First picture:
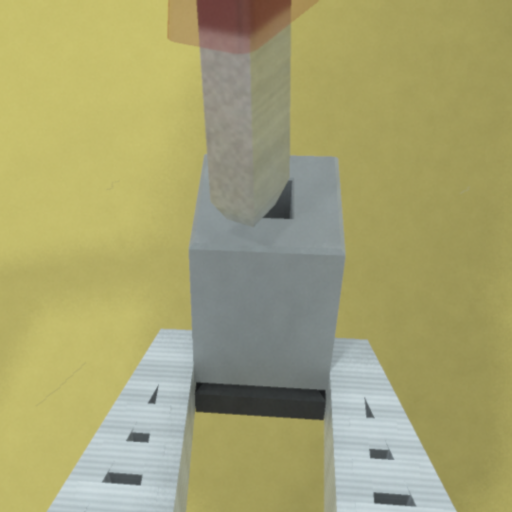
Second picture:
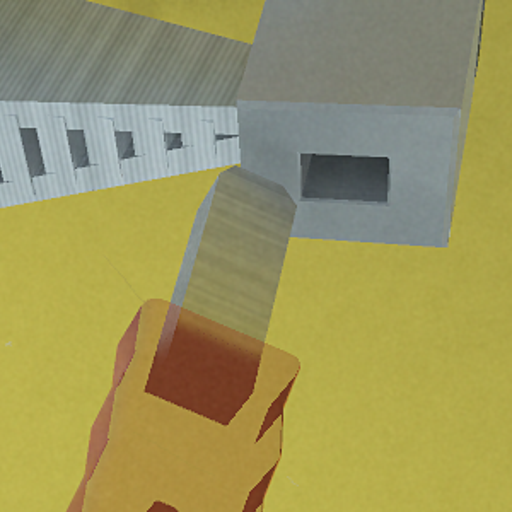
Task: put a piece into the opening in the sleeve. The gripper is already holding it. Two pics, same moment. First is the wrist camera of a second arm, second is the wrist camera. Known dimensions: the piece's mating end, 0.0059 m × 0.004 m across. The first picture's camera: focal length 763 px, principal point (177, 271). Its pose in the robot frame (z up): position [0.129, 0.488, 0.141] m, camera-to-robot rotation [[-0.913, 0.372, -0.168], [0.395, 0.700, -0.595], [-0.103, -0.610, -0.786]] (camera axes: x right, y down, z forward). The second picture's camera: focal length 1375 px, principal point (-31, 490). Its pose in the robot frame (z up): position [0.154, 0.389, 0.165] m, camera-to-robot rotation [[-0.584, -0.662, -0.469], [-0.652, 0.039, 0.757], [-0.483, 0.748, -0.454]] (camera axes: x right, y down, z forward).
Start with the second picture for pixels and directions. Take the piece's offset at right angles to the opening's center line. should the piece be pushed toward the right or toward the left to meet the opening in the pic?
toward the right

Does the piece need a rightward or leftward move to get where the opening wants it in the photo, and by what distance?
Rightward, 6 mm

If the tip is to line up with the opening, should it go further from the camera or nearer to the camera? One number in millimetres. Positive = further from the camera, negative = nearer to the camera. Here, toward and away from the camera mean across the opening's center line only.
0

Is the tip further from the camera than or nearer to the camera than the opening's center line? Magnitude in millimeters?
0 mm

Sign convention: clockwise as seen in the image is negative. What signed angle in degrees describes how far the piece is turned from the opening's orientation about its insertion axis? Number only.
-27

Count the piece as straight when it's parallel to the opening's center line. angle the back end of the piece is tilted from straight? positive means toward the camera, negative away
+3°
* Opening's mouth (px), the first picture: (268, 196)
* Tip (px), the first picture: (251, 211)
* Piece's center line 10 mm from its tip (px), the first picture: (247, 101)
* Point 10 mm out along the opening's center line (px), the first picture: (273, 97)
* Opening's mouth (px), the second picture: (343, 179)
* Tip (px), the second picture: (251, 187)
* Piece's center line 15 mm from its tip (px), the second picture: (211, 341)
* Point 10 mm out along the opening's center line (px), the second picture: (320, 282)
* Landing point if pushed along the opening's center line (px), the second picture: (259, 161)
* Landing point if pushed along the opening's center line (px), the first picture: (250, 237)
